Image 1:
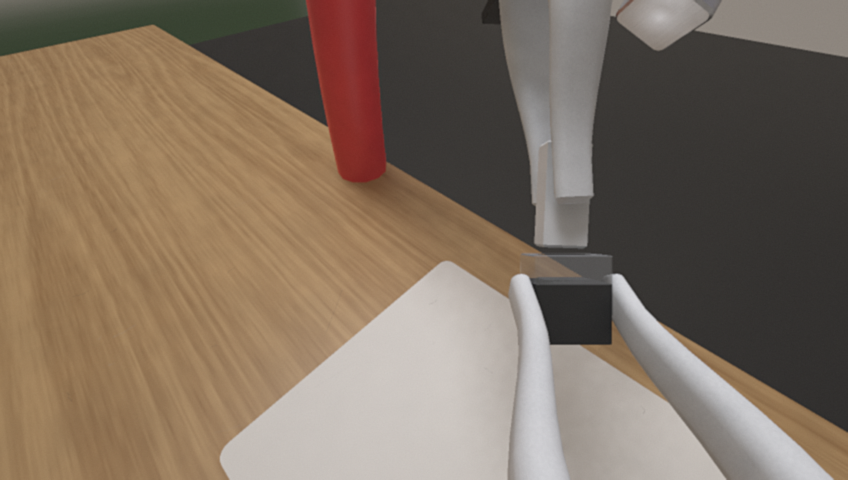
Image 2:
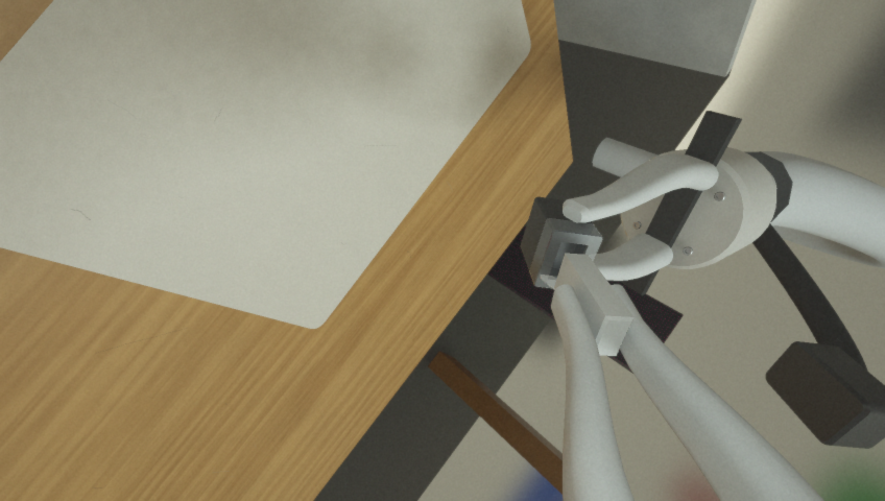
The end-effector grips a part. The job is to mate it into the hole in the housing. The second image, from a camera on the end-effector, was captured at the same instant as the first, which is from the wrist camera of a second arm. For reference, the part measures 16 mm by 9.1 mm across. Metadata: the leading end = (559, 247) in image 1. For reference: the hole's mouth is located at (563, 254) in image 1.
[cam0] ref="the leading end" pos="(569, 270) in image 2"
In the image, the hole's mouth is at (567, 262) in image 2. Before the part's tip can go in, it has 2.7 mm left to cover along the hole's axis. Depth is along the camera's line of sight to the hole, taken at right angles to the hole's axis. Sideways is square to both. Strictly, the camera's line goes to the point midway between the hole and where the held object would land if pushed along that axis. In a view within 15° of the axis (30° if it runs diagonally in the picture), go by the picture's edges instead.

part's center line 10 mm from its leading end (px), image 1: (561, 220)
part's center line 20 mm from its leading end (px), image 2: (589, 301)
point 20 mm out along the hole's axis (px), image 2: (584, 294)
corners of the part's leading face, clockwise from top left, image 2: (565, 254), (583, 255), (573, 285), (556, 284)
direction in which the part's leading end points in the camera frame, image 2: [-0.05, -0.50, 0.86]
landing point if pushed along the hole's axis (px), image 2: (567, 266)
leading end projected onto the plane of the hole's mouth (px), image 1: (559, 254)

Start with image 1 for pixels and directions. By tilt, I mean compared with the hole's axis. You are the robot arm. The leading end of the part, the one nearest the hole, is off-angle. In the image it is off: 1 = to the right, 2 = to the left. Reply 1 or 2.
2

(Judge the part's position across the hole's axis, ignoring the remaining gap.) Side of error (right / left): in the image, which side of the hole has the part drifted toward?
Left

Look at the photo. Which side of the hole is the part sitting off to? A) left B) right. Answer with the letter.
A

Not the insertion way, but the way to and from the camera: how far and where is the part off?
1.1 mm too close to the camera

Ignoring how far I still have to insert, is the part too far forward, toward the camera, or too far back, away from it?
It's too far forward.

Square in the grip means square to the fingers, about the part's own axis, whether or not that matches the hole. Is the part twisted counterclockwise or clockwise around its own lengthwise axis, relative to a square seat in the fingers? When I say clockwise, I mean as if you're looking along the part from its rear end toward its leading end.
clockwise

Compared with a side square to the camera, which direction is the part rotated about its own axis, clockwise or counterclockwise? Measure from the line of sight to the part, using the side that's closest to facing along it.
counterclockwise
